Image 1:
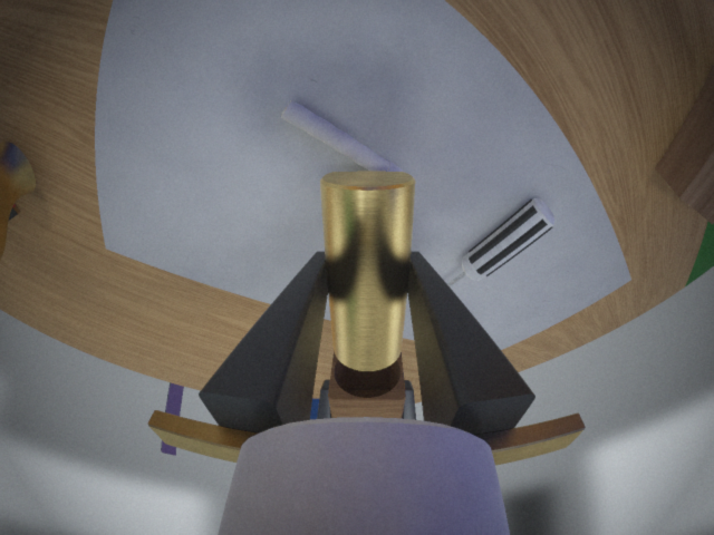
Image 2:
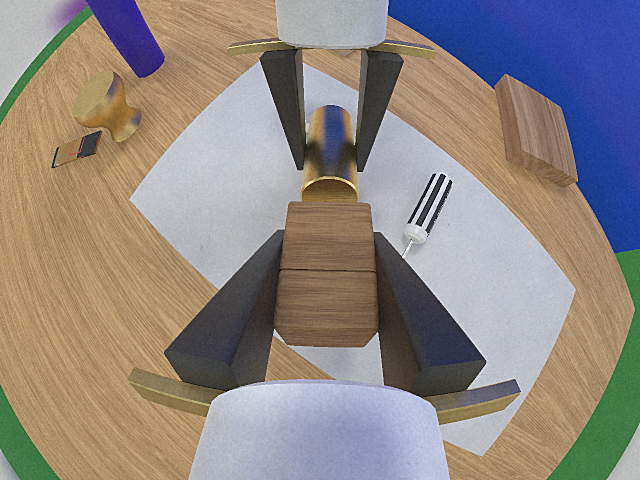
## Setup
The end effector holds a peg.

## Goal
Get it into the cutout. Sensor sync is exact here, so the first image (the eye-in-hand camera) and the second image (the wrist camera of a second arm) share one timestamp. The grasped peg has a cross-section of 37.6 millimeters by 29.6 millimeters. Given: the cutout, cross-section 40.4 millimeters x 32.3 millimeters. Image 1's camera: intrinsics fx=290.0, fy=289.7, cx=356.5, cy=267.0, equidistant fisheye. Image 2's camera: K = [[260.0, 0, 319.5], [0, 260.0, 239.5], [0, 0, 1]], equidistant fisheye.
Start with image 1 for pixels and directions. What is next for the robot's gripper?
It's lined up and straight, so guide it straight in.
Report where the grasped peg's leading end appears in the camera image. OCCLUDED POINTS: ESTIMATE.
(367, 346)
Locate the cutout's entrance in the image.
(367, 370)
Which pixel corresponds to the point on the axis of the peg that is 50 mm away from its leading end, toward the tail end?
(367, 268)
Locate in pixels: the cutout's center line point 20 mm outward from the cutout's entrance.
(367, 348)
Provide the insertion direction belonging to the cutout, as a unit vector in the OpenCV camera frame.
[0.02, 0.87, 0.50]
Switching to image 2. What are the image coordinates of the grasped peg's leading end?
(329, 199)
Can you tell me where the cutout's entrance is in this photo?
(329, 226)
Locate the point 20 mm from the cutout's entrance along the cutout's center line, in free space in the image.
(329, 200)
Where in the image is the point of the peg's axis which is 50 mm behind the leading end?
(330, 150)
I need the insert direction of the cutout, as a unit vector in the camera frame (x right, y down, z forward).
[-0.04, 0.84, -0.54]
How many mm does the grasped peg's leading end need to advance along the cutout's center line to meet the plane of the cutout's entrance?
21.2 mm
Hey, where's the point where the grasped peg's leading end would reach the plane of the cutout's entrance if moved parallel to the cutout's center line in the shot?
(329, 226)
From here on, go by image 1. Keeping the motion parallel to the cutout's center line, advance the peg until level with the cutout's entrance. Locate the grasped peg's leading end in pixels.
(367, 370)
